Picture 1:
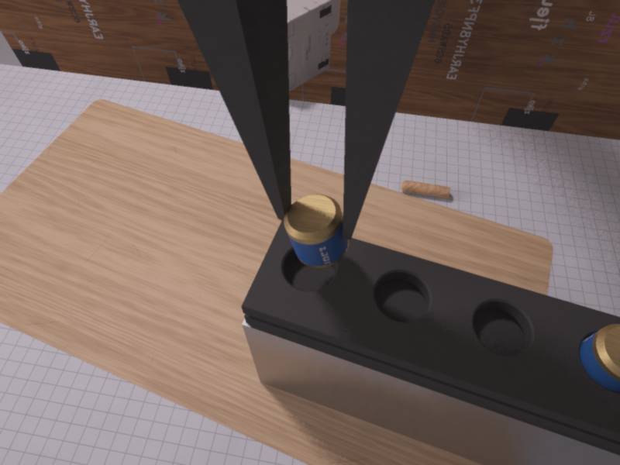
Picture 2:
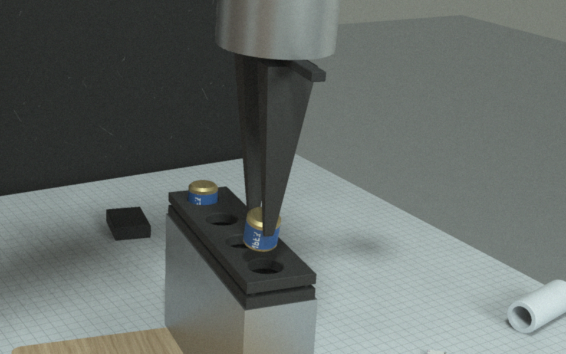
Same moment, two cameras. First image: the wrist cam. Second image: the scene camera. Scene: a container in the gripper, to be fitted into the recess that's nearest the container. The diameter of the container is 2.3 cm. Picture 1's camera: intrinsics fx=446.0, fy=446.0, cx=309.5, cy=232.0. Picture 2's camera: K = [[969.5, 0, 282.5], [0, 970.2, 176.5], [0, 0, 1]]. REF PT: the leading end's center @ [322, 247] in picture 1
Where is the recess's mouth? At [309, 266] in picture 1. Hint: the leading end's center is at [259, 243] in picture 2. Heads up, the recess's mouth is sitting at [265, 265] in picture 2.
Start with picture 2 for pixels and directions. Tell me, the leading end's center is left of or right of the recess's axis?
Left
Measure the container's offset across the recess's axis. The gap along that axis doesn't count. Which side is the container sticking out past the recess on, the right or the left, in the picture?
left
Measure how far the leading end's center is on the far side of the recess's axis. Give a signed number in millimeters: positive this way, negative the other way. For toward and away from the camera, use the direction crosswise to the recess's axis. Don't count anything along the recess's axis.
3
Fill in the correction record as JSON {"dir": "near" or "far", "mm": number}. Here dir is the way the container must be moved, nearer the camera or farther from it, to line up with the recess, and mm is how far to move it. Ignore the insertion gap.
{"dir": "near", "mm": 3}
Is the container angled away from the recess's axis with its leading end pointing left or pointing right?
Left
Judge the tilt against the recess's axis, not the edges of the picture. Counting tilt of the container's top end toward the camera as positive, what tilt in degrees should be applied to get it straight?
-12.1°
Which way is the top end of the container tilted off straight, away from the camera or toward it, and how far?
Toward the camera, 12.1 degrees
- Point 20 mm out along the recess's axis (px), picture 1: [309, 242]
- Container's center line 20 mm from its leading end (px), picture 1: [313, 218]
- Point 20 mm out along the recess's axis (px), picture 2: [266, 238]
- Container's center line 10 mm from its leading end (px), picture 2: [261, 231]
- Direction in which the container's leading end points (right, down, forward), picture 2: [-0.15, 0.84, 0.52]
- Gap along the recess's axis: 15 mm
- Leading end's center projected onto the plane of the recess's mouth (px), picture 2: [258, 263]
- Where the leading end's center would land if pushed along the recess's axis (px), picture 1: [321, 264]
